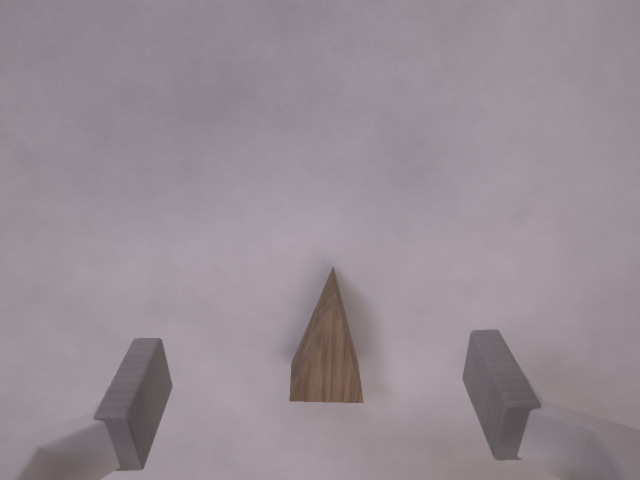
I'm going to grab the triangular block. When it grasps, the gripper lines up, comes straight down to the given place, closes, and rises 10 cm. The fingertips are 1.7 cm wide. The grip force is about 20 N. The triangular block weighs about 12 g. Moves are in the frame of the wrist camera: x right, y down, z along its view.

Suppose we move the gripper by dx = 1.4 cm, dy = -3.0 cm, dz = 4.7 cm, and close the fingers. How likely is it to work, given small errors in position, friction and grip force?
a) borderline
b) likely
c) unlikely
a
